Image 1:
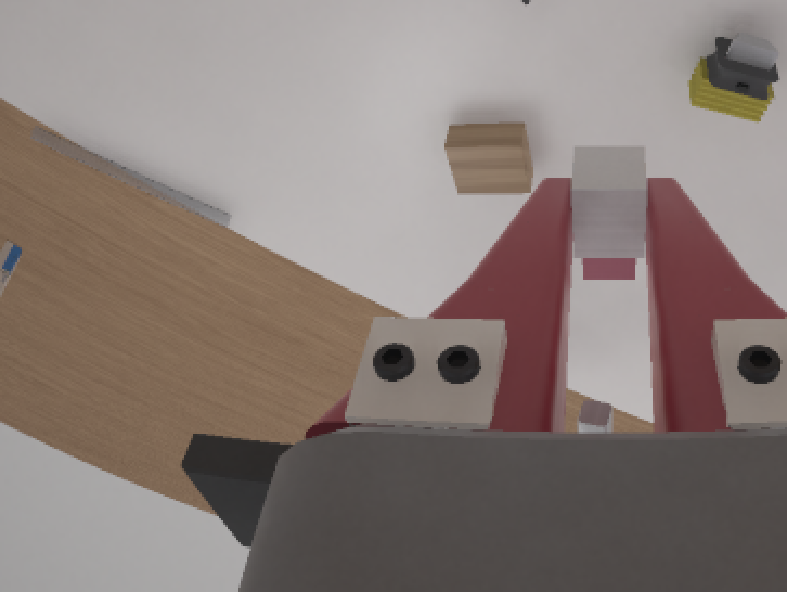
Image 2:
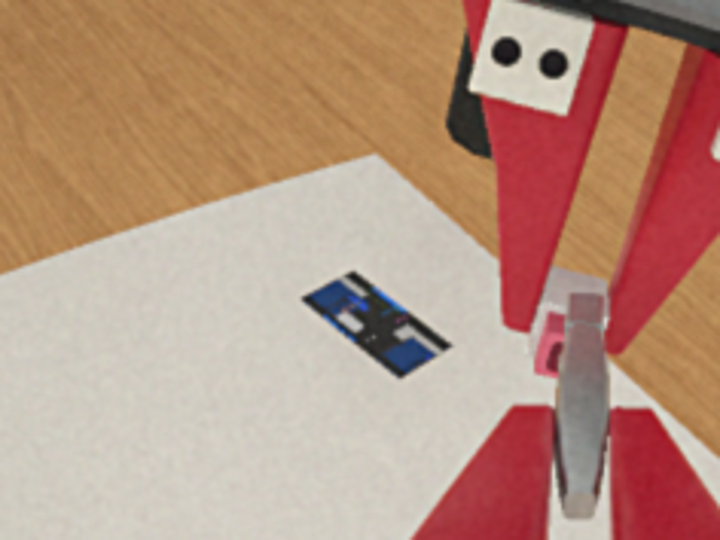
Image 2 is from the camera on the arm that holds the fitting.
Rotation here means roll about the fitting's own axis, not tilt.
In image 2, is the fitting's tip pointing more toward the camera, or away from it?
Away
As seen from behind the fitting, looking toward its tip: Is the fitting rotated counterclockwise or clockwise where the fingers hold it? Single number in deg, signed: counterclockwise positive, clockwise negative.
-2.5
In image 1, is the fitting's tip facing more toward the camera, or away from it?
Toward
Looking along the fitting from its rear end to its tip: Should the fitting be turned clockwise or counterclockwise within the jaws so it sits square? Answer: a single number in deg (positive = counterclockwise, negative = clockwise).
2.5
